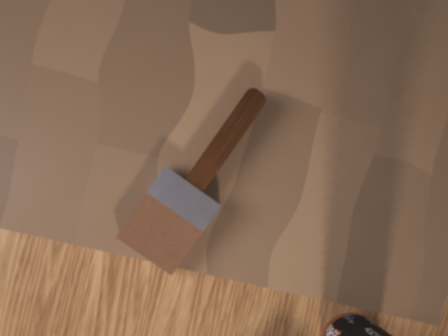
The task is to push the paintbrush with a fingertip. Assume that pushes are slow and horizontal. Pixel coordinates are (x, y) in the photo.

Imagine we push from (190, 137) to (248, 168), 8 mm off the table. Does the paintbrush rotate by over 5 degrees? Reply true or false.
true
